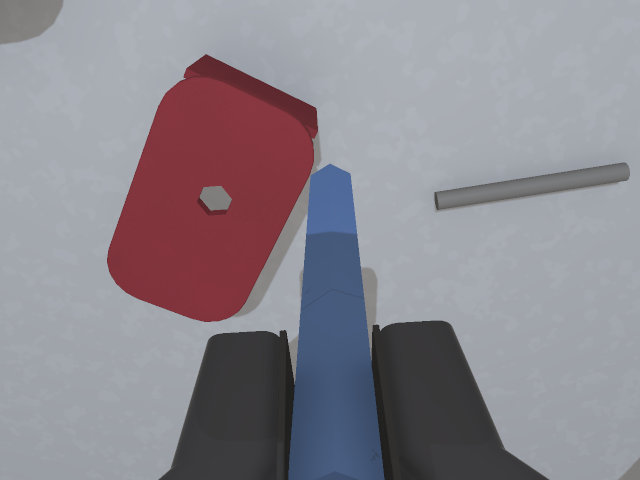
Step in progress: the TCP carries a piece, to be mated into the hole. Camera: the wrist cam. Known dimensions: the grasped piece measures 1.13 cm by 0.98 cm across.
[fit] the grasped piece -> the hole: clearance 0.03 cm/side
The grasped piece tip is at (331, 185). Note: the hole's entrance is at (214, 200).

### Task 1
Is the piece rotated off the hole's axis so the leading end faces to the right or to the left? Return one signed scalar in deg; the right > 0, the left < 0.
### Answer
1.3
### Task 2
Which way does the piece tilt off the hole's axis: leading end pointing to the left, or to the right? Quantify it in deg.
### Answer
Right, 1.3°
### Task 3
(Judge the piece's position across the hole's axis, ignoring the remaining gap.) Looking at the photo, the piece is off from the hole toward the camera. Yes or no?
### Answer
Yes
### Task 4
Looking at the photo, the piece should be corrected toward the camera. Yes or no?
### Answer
No
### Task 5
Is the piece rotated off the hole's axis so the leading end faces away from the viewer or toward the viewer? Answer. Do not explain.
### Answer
Toward
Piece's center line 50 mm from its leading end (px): (333, 303)
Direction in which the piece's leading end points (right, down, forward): [0.01, -0.48, 0.88]
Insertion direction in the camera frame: [-0.02, -0.45, 0.89]
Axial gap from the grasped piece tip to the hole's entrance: 43.6 mm
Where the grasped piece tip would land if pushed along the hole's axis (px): (325, 137)
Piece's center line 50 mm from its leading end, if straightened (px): (343, 294)
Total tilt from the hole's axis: 2.6°
